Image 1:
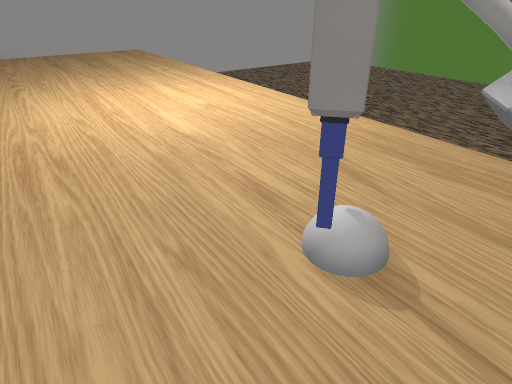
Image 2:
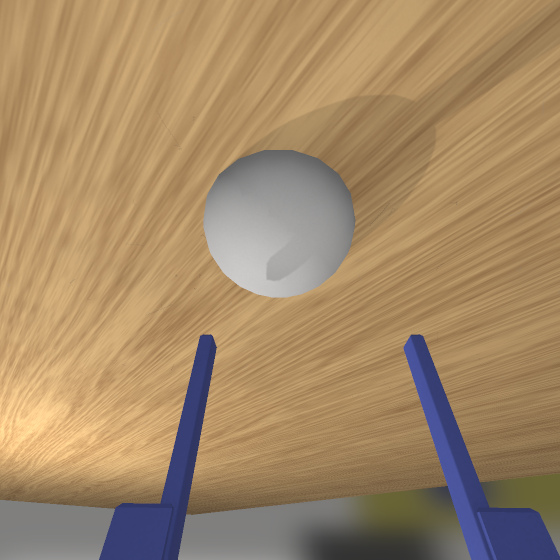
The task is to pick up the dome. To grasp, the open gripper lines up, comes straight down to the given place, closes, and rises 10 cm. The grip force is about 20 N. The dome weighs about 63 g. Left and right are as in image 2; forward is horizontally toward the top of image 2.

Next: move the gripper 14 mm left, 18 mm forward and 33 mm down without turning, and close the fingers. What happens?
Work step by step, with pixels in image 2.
Open fingertips: (190, 254) and (365, 253)
Their height above the table: 22 mm
Way in: clear.
The fingers overlap it by 15 mm from their tips.
They meet a corner or a slope.
That's too steep for friction to hold.
Answer: It slips out of the fingers as they lift.

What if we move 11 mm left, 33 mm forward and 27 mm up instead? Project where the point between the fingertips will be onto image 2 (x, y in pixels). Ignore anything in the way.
(283, 362)

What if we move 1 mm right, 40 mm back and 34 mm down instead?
(302, 325)
